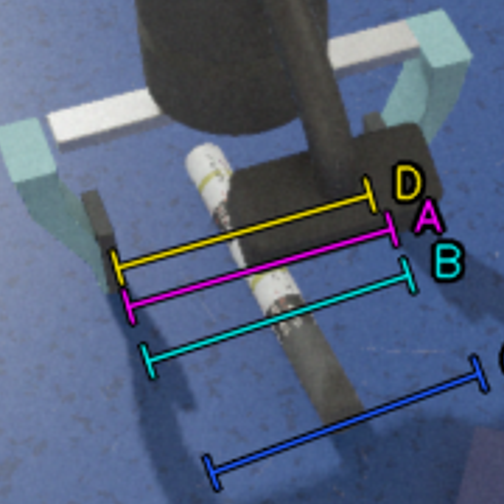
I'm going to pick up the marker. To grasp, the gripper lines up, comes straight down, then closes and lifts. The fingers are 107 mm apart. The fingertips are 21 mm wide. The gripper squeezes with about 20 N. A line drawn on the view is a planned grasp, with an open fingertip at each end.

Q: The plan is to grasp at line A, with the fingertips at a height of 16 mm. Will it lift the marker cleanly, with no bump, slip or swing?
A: No.
